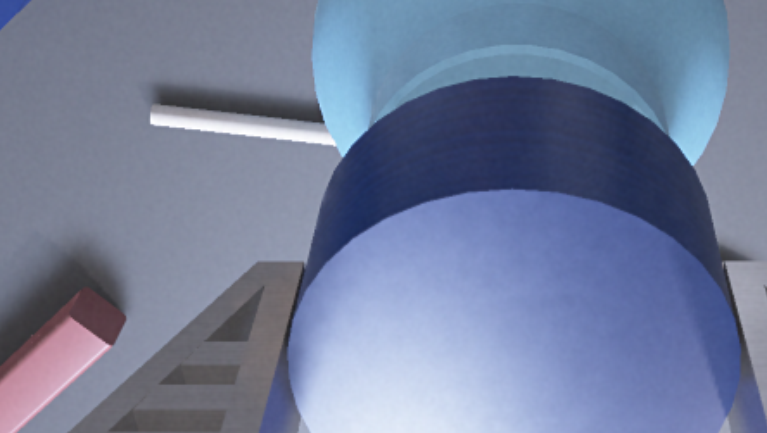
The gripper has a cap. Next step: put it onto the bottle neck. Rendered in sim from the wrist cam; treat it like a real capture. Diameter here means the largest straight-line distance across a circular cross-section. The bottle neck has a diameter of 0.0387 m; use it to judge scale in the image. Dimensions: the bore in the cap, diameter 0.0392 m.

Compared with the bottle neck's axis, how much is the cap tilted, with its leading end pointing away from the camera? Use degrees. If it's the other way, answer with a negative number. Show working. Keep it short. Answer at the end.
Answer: Leading end at [514, 252]
20 mm back along its center line: [514, 371]
If it were straight, that would be at [512, 360]
The difference has a component of 11.9 px away from the camera
At about 8.1 px/mm, that's 11.9 / 8.1 = 1.5 mm
Its rear end leans asin(1.5 / 20) = 4° that way, so its leading end points towards the camera
Answer: -4

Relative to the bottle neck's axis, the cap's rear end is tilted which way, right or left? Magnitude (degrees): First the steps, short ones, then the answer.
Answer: Leading end at [514, 252]
20 mm back along its center line: [514, 371]
If it were straight, that would be at [512, 360]
The difference has a component of 2.4 px right
At about 10.2 px/mm, that's 2.4 / 10.2 = 0.2 mm
Its rear end leans asin(0.2 / 20) = 1° that way, so its leading end points left
Answer: Right, 1°
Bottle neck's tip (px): [517, 199]
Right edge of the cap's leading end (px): [711, 256]
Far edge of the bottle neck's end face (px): [513, 324]
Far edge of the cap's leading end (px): [511, 395]
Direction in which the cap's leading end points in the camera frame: [0.00, -0.62, 0.78]
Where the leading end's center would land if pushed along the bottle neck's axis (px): [516, 199]
